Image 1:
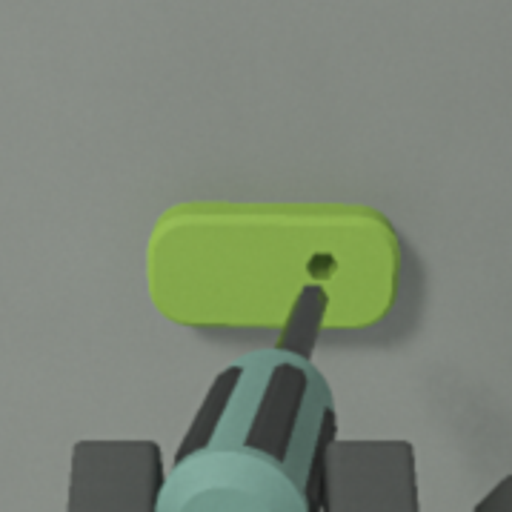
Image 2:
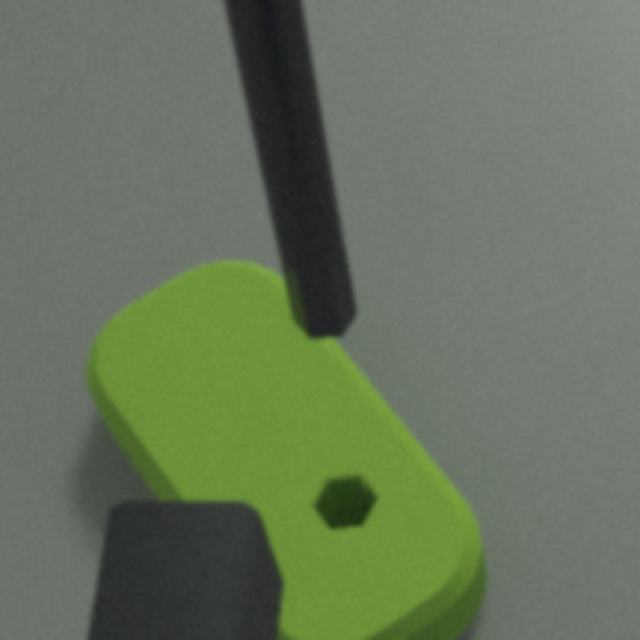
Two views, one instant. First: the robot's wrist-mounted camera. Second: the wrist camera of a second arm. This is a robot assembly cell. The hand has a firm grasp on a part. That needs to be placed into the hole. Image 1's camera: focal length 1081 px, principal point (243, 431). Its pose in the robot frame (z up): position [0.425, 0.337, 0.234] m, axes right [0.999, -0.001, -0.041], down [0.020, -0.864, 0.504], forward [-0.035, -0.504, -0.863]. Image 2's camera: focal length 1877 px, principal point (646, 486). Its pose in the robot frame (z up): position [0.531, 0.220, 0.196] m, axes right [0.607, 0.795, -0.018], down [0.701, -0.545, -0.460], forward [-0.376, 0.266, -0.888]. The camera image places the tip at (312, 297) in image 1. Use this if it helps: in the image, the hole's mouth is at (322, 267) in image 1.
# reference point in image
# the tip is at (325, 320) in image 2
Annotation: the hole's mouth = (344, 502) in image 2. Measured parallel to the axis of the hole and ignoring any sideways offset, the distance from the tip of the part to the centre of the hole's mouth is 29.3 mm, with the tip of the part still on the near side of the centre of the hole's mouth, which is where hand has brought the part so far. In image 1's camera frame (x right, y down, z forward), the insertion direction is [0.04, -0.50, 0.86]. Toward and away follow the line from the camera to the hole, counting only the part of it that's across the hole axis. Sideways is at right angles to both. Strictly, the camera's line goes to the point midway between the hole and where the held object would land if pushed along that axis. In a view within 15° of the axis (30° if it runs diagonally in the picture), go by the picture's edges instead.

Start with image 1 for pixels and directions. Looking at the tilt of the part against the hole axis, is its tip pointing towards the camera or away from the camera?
away
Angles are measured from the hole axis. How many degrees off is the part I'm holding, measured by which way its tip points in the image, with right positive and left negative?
6°
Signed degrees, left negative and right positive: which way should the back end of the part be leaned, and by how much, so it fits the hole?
+6°
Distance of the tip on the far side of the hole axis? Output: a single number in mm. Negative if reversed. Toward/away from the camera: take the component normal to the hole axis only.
-5
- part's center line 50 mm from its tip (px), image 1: (279, 389)
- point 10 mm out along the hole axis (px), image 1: (323, 284)
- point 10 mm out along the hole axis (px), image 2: (329, 460)
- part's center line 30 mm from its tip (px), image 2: (279, 86)
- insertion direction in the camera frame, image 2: [0.02, 0.46, 0.89]
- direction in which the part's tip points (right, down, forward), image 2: [0.00, 0.60, 0.80]
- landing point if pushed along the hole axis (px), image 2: (369, 460)
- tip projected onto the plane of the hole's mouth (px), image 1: (310, 244)
